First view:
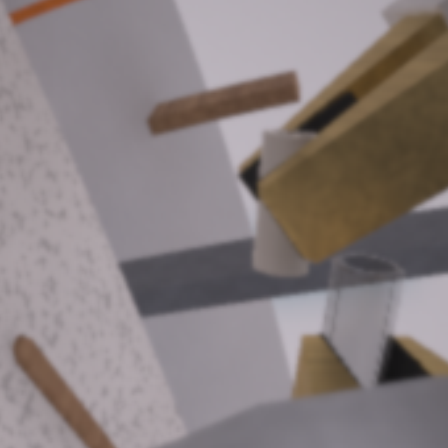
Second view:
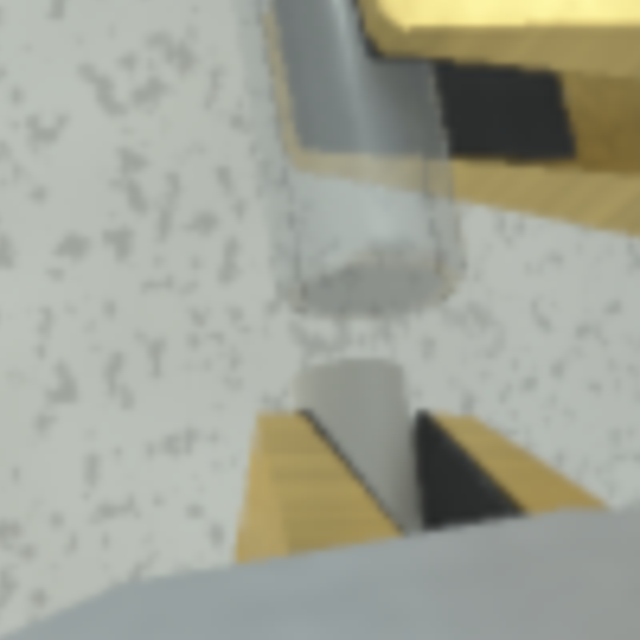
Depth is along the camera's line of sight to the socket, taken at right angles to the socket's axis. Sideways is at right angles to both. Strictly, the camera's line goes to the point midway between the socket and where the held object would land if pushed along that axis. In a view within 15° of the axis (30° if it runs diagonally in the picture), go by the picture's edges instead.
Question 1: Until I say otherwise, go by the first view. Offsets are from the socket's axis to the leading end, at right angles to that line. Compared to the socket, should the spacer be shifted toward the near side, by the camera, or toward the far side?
Toward the far side, 8 mm.
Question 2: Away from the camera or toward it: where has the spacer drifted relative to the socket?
Toward it
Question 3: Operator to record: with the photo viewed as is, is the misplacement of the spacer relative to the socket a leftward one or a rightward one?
Leftward
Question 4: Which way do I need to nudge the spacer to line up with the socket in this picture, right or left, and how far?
Right, 10 mm
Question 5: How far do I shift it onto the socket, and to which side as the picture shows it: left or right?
10 mm to the right
